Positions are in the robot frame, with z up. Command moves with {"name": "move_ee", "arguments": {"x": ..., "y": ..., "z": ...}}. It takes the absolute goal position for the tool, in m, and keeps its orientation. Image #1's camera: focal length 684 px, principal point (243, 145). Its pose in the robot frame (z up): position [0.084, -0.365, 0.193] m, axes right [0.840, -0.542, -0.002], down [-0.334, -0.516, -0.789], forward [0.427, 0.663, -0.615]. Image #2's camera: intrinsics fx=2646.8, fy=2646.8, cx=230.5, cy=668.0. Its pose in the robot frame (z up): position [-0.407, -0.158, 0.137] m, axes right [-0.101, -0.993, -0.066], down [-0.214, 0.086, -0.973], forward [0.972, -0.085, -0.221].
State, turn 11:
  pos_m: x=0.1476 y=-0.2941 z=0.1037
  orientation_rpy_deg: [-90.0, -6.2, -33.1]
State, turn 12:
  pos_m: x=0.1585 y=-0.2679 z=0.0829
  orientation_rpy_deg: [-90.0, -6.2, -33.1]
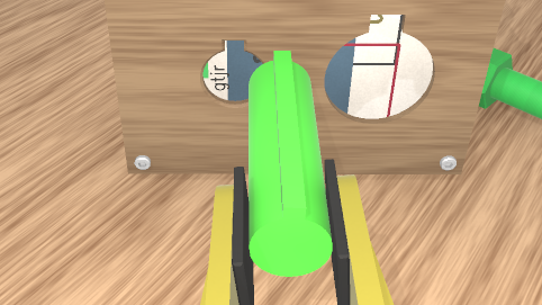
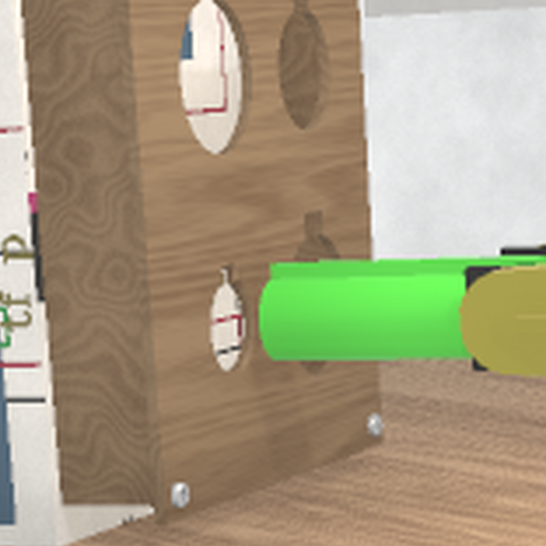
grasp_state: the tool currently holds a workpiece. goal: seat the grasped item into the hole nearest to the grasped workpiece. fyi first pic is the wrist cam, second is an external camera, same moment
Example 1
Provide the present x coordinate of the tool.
0.1585

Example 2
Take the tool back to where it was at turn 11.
{"name": "move_ee", "arguments": {"x": 0.1476, "y": -0.2941, "z": 0.1037}}
